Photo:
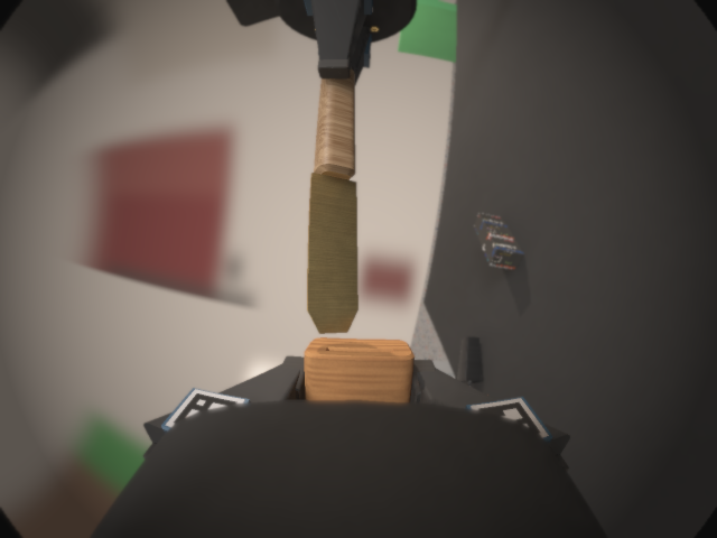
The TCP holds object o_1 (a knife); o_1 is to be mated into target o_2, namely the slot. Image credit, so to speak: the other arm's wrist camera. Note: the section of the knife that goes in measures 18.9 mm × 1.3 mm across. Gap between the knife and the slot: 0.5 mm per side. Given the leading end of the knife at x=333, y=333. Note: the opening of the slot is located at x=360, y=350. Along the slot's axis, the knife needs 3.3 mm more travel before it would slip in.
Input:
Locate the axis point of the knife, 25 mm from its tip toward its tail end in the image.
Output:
x=333, y=261
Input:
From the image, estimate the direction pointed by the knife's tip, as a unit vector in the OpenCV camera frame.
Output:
[0.01, 0.99, -0.14]
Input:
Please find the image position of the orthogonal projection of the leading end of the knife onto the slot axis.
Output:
x=360, y=340
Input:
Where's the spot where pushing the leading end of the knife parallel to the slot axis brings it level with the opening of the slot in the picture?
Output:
x=333, y=342
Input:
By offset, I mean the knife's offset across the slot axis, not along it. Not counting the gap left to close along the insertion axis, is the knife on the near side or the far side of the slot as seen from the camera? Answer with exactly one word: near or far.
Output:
far
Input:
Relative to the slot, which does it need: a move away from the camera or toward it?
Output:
toward
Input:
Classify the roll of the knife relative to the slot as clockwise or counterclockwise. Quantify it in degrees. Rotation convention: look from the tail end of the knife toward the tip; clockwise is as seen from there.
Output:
29° counterclockwise
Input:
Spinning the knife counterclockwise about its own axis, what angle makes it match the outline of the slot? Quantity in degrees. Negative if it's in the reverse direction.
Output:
-29
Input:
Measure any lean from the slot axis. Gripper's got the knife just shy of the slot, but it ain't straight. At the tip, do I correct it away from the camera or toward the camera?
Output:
Away
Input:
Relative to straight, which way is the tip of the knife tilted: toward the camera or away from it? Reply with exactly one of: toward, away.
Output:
toward
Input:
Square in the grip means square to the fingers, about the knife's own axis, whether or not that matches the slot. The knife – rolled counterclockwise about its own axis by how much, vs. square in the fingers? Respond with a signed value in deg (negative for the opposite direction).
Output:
+30
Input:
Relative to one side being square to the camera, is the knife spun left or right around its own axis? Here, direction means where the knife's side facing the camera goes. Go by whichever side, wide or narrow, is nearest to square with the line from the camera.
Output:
Right
